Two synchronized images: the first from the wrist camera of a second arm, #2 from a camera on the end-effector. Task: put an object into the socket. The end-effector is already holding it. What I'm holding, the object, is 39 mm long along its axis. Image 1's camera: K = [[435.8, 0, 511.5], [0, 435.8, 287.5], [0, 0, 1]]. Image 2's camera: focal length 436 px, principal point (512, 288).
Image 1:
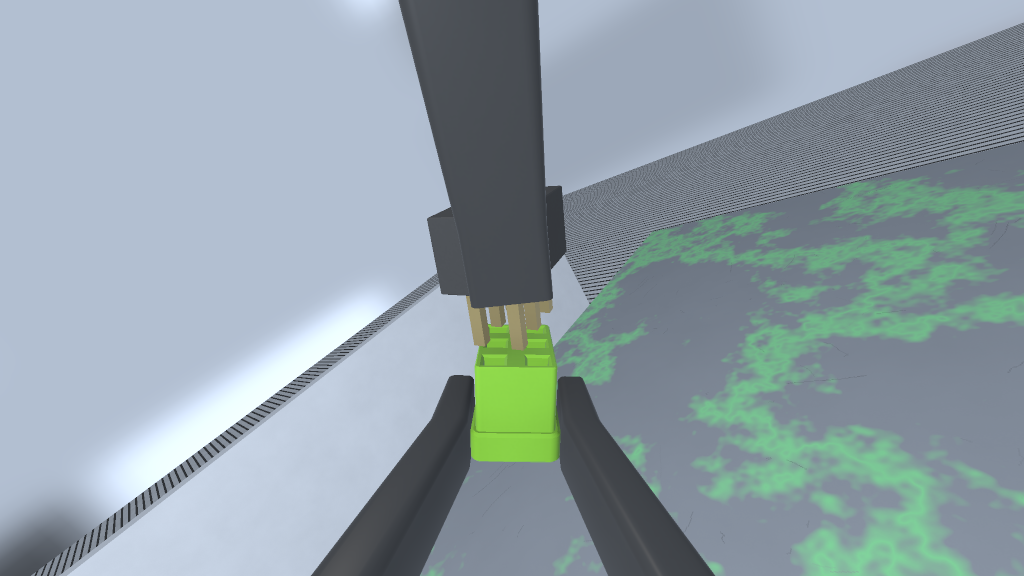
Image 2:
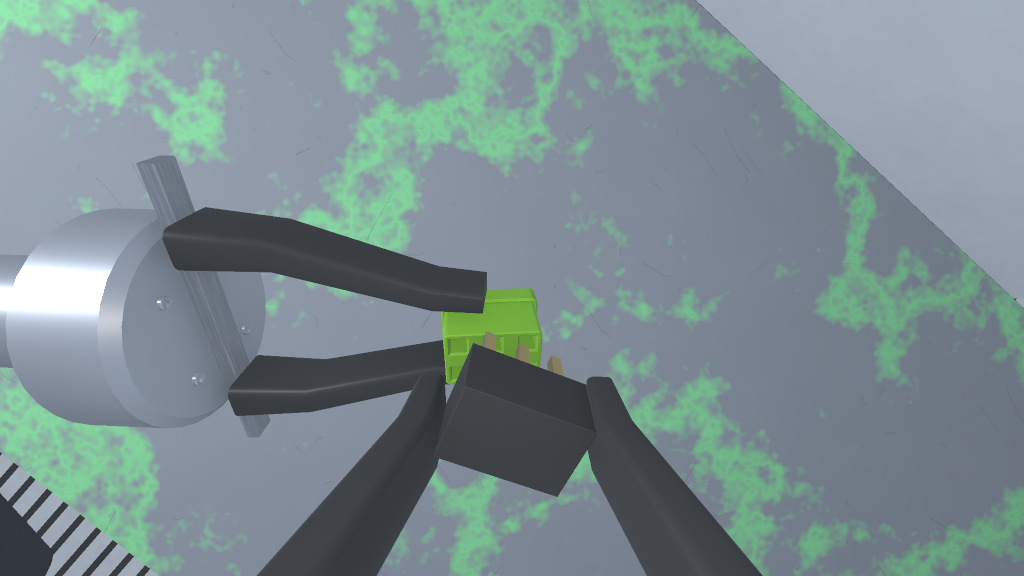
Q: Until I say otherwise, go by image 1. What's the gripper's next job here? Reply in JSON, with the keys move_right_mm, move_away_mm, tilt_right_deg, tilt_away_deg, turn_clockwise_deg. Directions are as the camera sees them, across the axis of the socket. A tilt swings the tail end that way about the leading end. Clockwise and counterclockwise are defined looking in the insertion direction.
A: {"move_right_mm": 0.1, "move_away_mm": -7.4, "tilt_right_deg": 7, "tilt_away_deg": 7, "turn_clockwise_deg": -22}
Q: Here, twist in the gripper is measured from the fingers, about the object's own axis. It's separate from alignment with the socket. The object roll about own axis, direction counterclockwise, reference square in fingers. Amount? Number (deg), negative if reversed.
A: -22
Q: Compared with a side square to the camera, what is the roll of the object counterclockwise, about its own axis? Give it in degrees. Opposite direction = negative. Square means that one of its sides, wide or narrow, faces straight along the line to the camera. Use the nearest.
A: -25
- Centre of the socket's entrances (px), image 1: (516, 343)
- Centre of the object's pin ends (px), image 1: (516, 325)
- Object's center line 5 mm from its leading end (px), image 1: (514, 311)
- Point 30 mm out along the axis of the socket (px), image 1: (516, 243)
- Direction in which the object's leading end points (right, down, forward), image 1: [0.12, 0.92, 0.37]
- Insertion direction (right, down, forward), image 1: [0.00, 0.97, 0.26]
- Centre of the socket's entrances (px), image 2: (493, 359)
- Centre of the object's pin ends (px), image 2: (515, 363)
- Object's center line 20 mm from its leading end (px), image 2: (514, 399)
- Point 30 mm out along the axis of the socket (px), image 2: (500, 424)
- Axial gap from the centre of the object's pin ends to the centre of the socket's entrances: 3 mm
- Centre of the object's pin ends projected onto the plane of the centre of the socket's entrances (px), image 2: (514, 357)
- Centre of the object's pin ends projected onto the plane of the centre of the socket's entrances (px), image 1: (516, 334)
